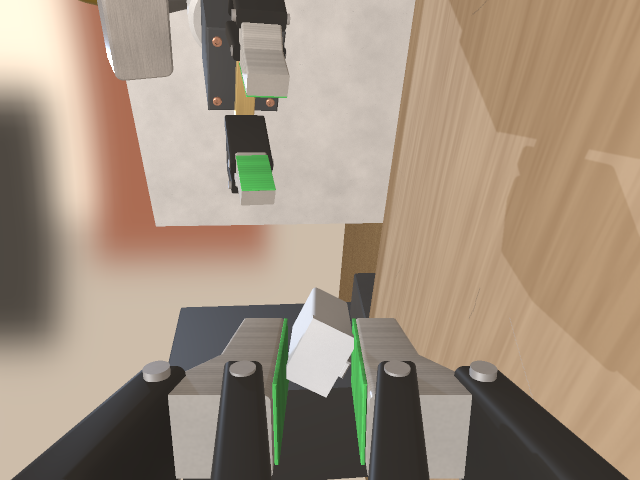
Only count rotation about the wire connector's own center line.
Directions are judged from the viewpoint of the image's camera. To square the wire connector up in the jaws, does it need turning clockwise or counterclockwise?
Counterclockwise
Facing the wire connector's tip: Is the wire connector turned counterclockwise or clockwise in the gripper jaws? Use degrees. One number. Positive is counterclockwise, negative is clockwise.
27
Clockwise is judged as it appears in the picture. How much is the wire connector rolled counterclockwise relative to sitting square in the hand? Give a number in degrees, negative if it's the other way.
-27
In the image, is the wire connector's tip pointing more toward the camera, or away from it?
Away
